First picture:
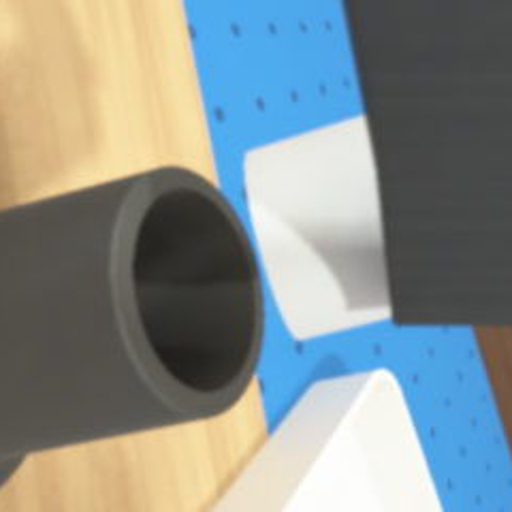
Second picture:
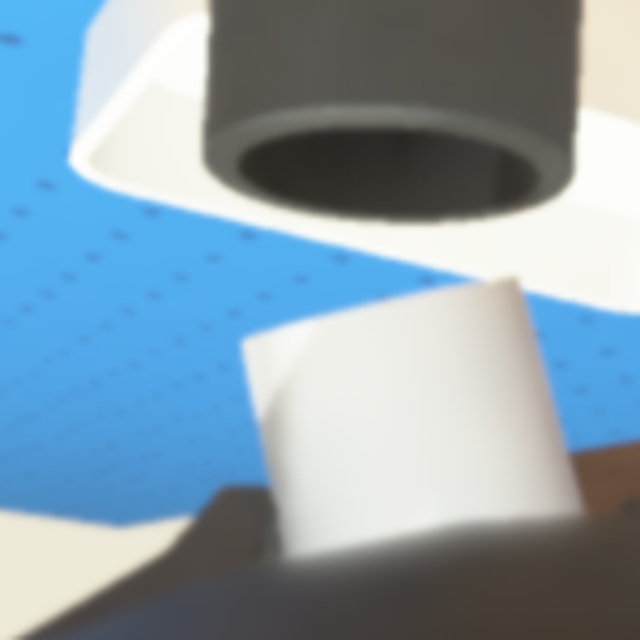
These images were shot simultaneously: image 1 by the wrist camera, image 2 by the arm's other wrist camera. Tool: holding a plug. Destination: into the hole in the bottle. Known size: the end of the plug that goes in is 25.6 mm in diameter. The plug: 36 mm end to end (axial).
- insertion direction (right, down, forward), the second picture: [0.04, -1.00, 0.04]
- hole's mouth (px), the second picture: (388, 176)
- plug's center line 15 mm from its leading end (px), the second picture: (420, 483)
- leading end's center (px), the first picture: (275, 245)
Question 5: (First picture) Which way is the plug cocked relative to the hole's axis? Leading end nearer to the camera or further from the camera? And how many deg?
nearer, 18°
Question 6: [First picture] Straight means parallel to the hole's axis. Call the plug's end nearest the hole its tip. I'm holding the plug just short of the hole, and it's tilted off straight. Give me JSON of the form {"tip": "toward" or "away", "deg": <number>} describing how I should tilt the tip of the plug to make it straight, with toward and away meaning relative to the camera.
{"tip": "away", "deg": 18}
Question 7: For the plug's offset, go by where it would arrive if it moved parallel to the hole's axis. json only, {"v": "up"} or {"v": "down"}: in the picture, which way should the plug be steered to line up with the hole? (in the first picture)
{"v": "down"}
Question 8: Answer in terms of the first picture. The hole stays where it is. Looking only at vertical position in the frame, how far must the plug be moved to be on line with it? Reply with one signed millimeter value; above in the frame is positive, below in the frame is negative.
-3.0 mm
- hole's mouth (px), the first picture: (201, 287)
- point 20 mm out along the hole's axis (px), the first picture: (344, 254)
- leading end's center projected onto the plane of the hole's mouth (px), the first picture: (185, 266)
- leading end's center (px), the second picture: (380, 309)
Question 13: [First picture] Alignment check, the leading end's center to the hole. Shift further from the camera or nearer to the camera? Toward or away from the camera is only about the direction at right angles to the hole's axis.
further
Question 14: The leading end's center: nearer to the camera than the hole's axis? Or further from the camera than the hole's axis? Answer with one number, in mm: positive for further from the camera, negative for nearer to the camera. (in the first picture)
-2.5
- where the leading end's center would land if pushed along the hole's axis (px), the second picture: (387, 162)
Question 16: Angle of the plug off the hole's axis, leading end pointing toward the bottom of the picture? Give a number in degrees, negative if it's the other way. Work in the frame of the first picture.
+3
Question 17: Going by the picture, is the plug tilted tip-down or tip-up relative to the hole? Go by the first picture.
tip-down
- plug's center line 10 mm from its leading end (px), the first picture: (355, 222)
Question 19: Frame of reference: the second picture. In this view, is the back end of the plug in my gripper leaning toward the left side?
No
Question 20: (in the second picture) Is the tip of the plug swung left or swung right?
It's swung left.
